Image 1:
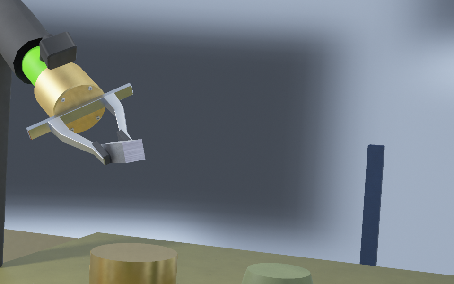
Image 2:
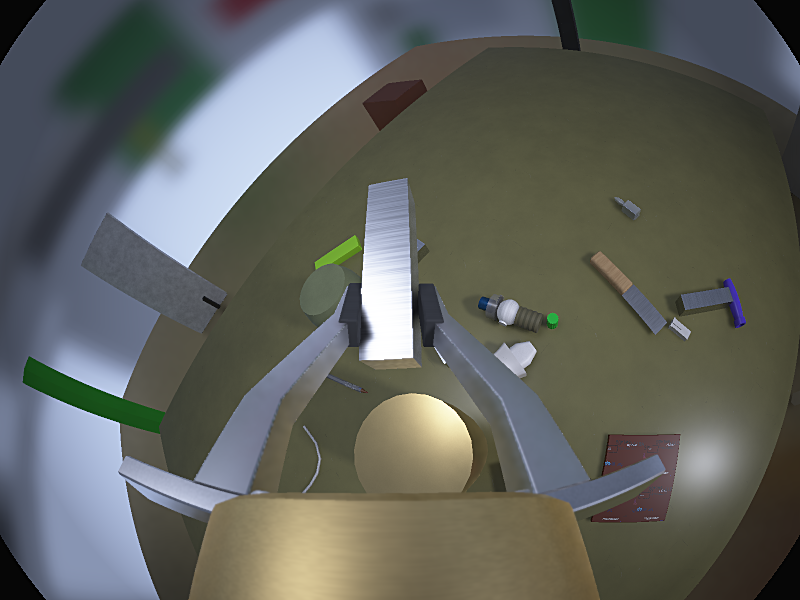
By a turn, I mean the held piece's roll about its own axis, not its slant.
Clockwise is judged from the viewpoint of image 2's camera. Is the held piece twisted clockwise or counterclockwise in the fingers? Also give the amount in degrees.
15° counterclockwise
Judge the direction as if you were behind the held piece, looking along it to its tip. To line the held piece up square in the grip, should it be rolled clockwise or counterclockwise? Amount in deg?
15° clockwise
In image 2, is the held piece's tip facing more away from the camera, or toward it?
away
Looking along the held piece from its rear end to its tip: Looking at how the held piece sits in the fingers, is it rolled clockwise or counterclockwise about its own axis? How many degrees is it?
15° counterclockwise
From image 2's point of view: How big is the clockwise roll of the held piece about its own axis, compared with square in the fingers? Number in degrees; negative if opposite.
-15
